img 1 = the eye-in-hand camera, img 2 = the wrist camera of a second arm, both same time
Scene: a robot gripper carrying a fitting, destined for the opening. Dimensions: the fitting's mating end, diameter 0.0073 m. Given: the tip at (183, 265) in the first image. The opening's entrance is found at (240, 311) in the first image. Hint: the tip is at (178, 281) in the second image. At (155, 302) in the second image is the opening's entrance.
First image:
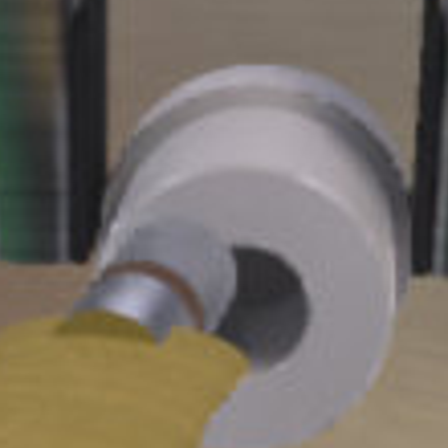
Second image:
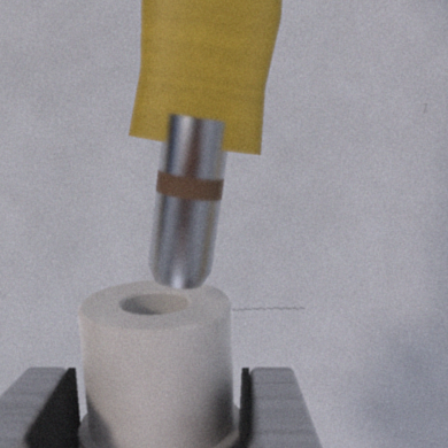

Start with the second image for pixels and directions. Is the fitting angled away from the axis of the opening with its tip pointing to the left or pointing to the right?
Left
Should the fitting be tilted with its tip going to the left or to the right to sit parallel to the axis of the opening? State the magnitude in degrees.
Right, 9°
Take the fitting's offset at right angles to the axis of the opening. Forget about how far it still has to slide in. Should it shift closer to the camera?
No
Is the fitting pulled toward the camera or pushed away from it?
pulled
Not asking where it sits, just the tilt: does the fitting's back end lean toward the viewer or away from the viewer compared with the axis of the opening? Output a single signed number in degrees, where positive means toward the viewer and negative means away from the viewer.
-2
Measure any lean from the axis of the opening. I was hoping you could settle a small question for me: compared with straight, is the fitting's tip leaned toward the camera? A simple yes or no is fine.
Yes
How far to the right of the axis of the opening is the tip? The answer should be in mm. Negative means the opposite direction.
2.8
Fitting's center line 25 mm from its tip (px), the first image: (74, 417)
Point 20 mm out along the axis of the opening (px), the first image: (220, 413)
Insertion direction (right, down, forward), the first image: [0.14, -0.35, 0.92]
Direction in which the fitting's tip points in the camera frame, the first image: [0.29, -0.40, 0.87]
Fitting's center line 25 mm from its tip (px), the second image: (205, 55)
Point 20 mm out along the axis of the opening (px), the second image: (146, 135)
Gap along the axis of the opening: 3.9 mm
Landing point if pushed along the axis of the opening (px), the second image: (179, 313)
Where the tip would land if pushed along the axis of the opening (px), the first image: (188, 249)
